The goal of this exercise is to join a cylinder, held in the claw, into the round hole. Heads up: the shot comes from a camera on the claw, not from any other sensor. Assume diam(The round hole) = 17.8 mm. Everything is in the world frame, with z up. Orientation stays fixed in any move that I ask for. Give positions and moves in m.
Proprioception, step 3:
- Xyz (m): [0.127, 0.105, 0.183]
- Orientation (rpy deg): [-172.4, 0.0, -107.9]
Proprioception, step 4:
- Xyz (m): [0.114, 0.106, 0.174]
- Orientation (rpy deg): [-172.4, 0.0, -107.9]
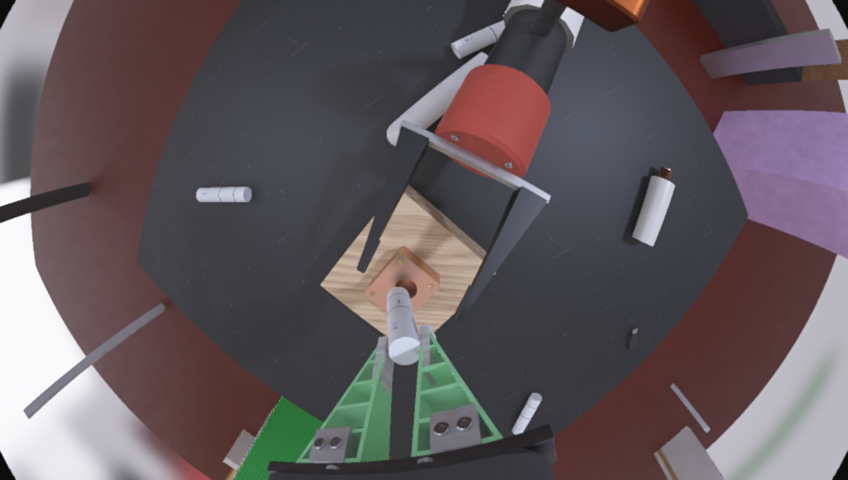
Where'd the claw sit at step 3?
[0.127, 0.105, 0.183]
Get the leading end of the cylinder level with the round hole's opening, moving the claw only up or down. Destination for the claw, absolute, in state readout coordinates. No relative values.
[0.114, 0.106, 0.160]
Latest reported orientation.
[-172.4, 0.0, -107.9]
